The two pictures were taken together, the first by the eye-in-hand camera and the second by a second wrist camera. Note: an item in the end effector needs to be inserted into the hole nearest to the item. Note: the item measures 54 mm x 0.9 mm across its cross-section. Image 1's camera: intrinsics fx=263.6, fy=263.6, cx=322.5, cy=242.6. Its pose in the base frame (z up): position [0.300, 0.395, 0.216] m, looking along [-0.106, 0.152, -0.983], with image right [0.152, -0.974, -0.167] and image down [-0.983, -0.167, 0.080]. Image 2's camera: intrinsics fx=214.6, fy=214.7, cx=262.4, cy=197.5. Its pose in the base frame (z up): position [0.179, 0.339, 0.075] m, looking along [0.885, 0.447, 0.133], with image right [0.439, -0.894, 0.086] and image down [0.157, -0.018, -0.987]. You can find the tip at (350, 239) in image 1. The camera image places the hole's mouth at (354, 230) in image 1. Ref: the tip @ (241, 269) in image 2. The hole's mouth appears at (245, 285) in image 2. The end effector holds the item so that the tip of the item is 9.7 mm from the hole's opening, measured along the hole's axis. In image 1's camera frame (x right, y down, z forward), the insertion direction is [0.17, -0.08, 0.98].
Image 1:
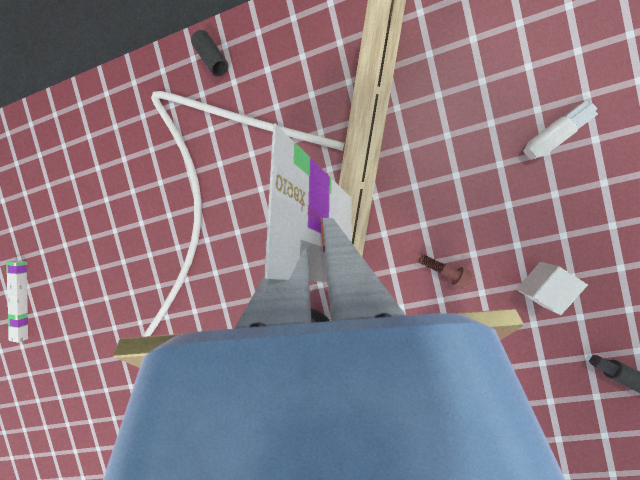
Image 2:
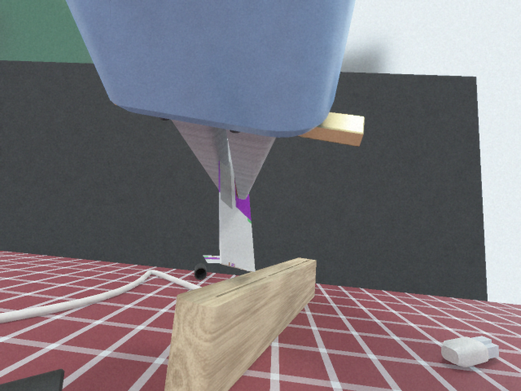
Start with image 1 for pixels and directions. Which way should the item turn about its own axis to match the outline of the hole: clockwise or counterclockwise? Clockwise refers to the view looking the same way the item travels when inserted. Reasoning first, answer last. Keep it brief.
Across its tip, its midline runs from (350, 280) to (351, 200)
Matched to the hole, that would run from (342, 279) to (358, 200)
So it's rolled about 12° counterclockwise
Answer: clockwise
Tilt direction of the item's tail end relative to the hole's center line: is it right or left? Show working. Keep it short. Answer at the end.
Tip at (350, 239)
50 mm back along its center line: (316, 221)
If it were straight, that would be at (343, 247)
The difference has a component of 28.4 px left
At about 2.2 px/mm, that's 28.4 / 2.2 = 12.9 mm
Its tail end leans asin(12.9 / 50) = 15° that way, so its tip points right
Answer: left
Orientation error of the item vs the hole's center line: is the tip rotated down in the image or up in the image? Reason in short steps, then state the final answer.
Tip at (350, 239)
50 mm back along its center line: (316, 221)
If it were straight, that would be at (343, 247)
The difference has a component of 25.0 px up in the image
At about 2.22 px/mm, that's 25.0 / 2.22 = 11.3 mm
Its tail end leans asin(11.3 / 50) = 13° that way, so its tip points down in the image
Answer: down
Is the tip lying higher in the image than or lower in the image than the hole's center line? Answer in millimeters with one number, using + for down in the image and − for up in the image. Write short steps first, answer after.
Tip at (350, 239), hole at (354, 230)
Gap along the axis ≈ 9.7 mm
Pushed straight in, it lands at (351, 238)
Its miss has a component of 8.1 px down in the image
Scale that way ≈ 1.51 px/mm
Offset = 8.1 / 1.51 = 5.4 mm
Answer: +5.4
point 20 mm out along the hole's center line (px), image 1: (353, 231)
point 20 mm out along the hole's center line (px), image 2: (249, 250)
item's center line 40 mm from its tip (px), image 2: (237, 204)
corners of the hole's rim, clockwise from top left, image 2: (215, 296), (264, 277), (266, 277), (218, 296)
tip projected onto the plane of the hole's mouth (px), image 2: (239, 286)
